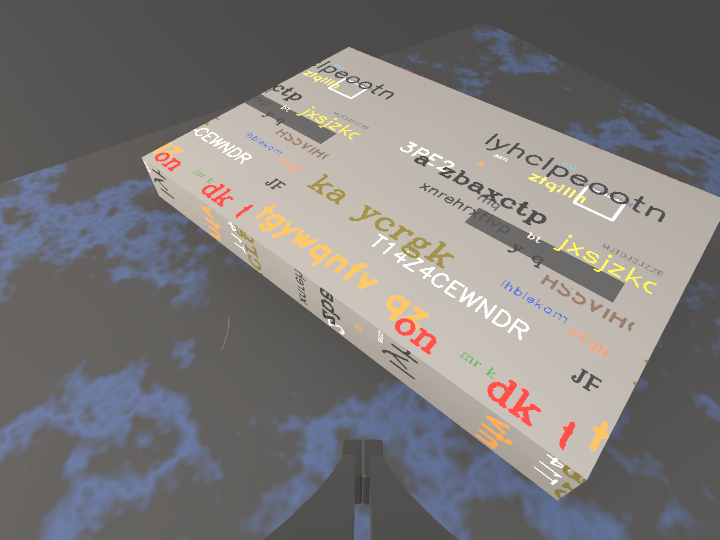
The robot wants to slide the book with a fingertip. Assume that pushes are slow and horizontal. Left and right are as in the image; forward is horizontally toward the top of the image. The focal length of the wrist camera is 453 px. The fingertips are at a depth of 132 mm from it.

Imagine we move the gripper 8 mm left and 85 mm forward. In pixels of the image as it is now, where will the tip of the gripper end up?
(342, 239)

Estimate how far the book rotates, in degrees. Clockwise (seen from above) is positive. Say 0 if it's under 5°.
12
